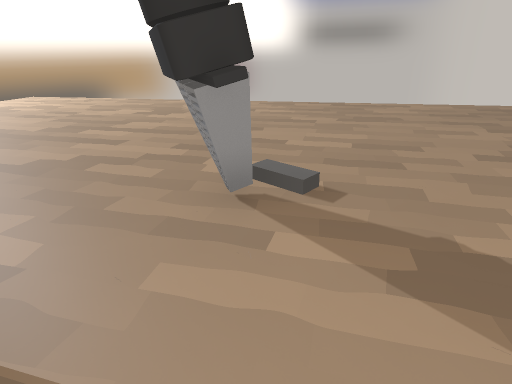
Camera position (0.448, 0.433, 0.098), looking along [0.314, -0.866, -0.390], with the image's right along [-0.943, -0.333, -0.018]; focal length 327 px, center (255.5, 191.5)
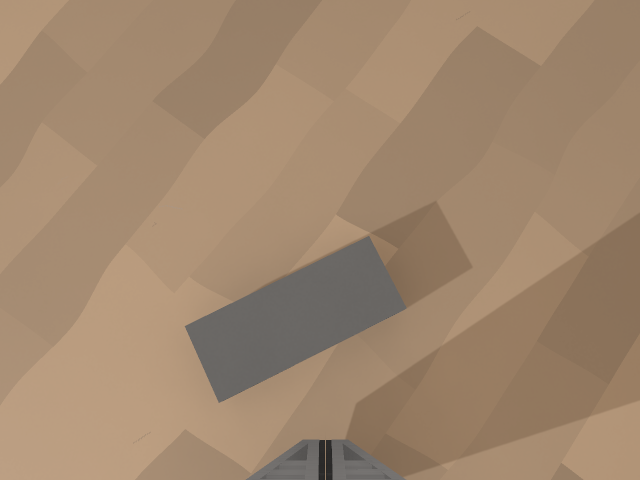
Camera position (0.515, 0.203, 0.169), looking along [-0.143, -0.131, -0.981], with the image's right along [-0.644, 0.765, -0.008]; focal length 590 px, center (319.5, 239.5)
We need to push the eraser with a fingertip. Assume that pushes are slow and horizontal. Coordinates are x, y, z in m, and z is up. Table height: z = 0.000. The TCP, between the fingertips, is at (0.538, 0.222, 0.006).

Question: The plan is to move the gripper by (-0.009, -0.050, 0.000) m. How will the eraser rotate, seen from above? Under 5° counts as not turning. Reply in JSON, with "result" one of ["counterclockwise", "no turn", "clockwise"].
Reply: {"result": "clockwise"}
